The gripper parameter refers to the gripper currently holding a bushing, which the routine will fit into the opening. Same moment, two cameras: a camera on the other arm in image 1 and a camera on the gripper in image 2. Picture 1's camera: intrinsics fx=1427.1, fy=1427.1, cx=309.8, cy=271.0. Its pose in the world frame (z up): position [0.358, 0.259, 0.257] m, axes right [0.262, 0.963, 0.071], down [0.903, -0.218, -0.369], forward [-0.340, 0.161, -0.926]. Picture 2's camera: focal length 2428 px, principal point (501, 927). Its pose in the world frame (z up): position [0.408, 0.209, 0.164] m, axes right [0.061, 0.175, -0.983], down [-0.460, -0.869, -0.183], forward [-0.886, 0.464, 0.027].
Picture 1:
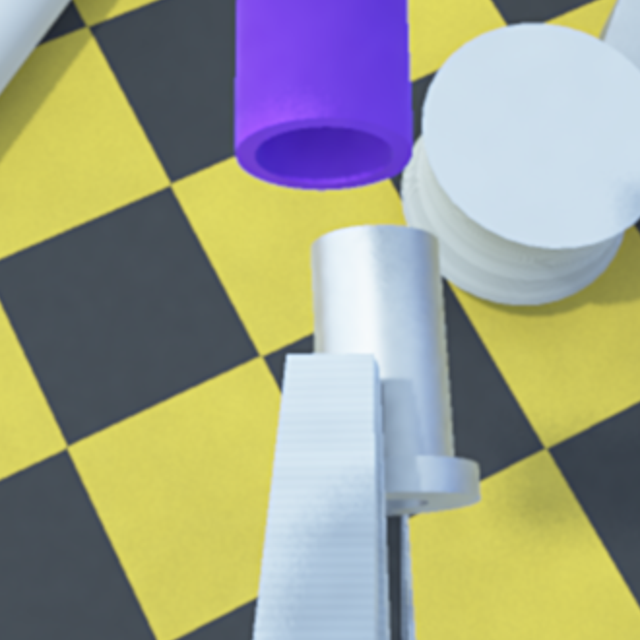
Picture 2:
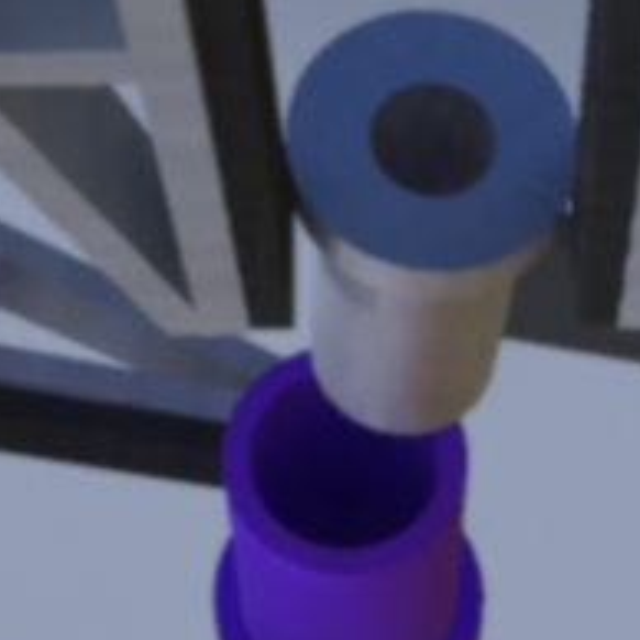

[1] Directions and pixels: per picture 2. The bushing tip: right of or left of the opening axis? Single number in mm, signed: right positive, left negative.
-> 2.5

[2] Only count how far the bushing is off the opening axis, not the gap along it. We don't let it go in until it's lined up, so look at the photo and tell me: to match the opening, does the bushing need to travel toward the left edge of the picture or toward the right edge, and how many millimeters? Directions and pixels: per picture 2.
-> Toward the left edge, 2.5 mm

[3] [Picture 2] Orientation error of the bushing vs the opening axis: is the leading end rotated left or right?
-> Left

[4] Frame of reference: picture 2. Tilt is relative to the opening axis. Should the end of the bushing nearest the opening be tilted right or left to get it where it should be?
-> right

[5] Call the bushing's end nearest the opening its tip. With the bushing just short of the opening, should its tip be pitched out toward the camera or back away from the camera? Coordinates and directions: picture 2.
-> Back away from the camera

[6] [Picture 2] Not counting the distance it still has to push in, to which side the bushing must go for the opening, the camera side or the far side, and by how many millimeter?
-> To the camera side, 2.8 mm.
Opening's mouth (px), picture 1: (324, 156)
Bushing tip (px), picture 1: (374, 245)
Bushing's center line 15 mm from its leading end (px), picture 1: (388, 485)
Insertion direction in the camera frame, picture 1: [-0.01, -0.94, 0.33]
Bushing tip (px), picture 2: (403, 348)
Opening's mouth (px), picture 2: (345, 458)
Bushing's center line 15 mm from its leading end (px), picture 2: (430, 156)
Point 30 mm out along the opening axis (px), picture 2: (336, 86)
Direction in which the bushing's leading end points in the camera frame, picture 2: [-0.11, 0.25, 0.96]
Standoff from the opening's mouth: 5.2 mm
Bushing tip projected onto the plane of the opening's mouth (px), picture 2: (402, 400)
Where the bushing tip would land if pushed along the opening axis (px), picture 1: (372, 169)

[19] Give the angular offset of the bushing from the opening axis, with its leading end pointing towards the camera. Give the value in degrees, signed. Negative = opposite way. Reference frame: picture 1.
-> 2.9

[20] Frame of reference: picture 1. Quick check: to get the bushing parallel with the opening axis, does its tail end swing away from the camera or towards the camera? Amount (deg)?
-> Towards, 2.9 degrees
